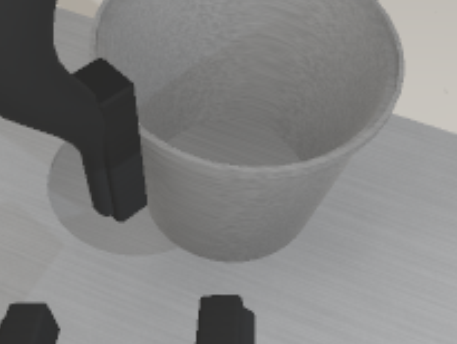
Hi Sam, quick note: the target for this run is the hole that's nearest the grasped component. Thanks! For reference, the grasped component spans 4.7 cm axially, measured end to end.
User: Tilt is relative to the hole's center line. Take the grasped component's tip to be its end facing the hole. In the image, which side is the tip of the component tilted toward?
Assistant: Left
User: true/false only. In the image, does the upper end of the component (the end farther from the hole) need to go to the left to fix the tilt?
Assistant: true
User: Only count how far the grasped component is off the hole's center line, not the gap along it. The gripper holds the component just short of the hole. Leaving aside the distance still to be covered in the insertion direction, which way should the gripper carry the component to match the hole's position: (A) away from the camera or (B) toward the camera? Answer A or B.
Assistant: A
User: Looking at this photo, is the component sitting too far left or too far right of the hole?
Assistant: It's sitting too far right.
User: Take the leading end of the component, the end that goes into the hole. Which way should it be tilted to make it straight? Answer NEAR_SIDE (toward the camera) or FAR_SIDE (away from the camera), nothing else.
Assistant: NEAR_SIDE
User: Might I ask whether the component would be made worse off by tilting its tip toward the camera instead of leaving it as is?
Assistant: No
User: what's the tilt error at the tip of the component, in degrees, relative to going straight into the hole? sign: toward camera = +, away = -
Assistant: -2°
